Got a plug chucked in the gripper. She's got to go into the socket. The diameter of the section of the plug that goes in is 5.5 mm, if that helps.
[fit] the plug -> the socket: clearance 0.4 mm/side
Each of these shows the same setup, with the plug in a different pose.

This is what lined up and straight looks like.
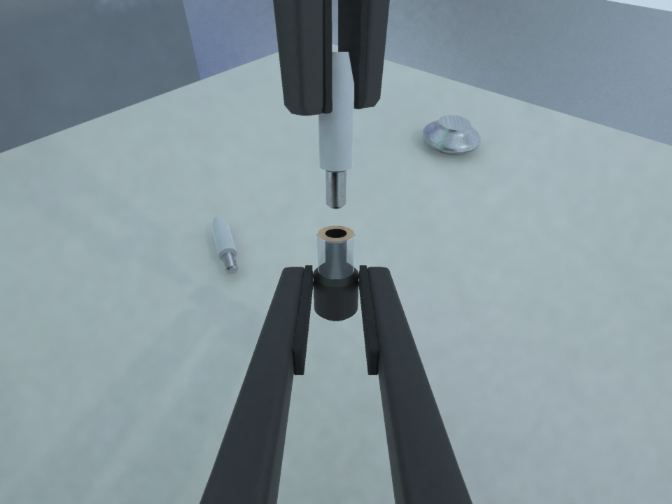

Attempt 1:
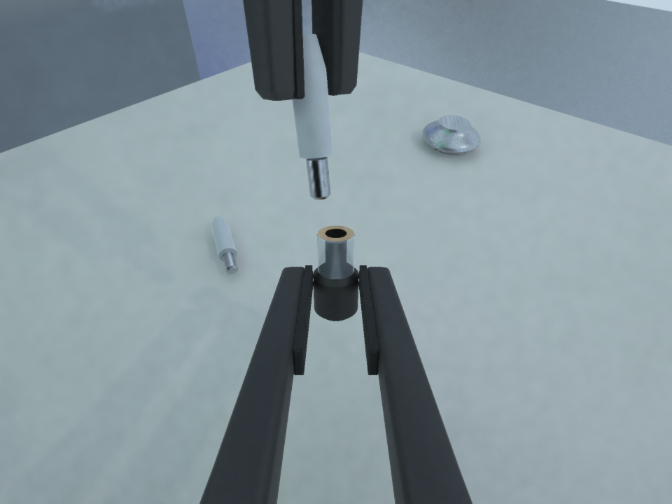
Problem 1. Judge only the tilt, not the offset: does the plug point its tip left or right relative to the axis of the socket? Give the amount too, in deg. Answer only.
Right, 5 degrees
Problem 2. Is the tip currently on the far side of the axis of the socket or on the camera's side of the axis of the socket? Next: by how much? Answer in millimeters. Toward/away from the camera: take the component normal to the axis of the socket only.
Camera's side, 2.3 mm
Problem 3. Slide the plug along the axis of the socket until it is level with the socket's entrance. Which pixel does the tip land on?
[321, 237]

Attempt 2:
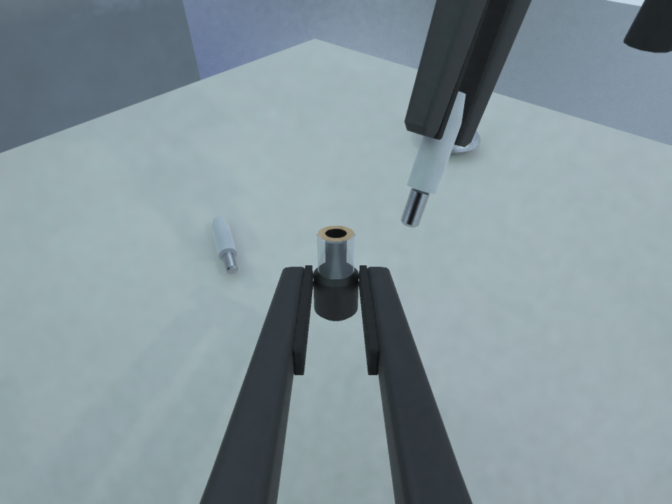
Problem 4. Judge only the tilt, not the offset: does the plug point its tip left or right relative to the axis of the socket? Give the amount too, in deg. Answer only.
Left, 14 degrees
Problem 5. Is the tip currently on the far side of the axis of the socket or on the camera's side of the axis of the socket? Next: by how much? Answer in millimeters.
Far side, 6.3 mm
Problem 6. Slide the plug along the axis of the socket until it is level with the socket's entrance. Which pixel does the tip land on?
[408, 227]
